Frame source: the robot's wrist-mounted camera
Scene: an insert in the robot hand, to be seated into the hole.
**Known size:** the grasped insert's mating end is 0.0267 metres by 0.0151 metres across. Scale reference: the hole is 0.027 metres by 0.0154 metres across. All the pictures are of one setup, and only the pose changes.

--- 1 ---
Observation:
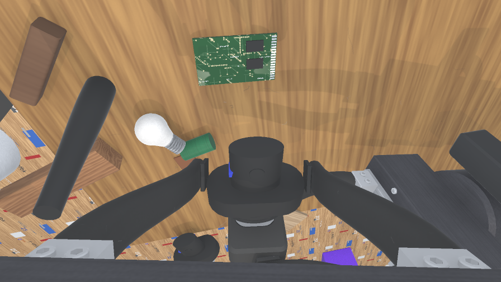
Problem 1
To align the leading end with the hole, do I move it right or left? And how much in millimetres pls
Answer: 0 mm
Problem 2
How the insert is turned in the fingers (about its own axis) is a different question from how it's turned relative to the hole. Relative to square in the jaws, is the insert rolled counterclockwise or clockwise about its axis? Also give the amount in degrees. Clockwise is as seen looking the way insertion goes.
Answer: Counterclockwise, 4.6°
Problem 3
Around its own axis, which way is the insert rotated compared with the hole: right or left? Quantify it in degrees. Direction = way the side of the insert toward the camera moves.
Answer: 0.0°
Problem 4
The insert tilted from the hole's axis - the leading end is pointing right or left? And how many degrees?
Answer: Right, 0.1°
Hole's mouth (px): (254, 217)
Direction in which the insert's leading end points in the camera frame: [0.00, 0.76, 0.65]

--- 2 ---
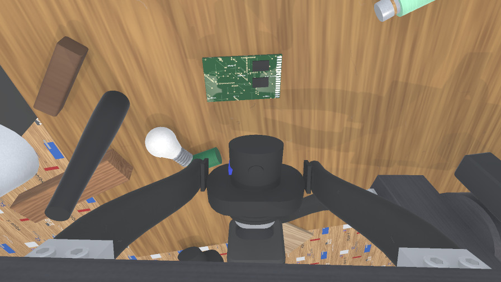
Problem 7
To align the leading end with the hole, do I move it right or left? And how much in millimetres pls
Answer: 0 mm
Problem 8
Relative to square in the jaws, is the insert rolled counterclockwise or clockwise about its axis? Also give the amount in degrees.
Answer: Counterclockwise, 1.3°
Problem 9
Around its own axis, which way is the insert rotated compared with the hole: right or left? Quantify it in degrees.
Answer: 0.0°
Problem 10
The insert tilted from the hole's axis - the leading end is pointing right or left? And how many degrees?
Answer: Left, 0.1°
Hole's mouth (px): (254, 229)
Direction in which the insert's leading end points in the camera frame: [0.00, 0.80, 0.60]
